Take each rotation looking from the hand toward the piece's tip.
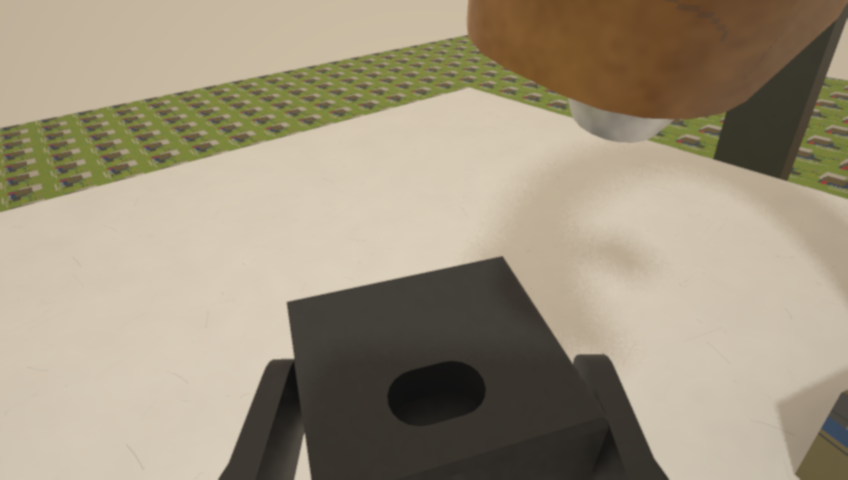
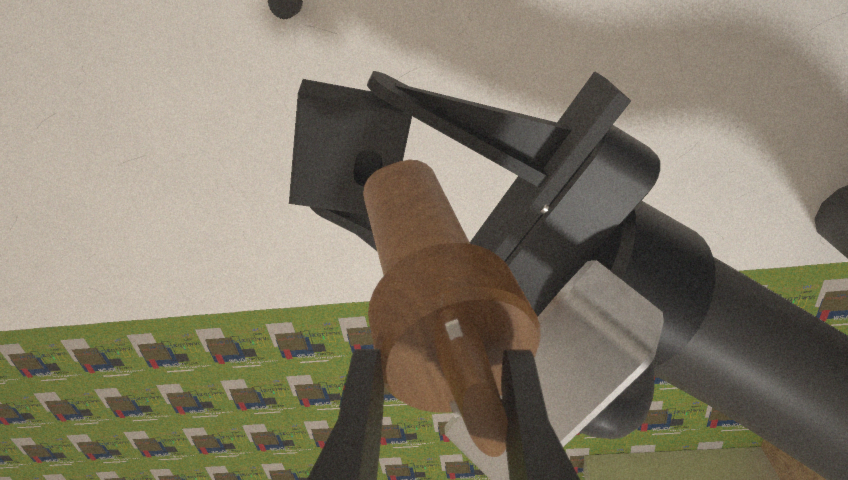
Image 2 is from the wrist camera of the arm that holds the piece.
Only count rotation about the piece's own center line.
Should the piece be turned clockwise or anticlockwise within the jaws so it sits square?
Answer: clockwise
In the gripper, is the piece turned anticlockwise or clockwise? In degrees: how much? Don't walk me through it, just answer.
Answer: 13.7 deg anticlockwise
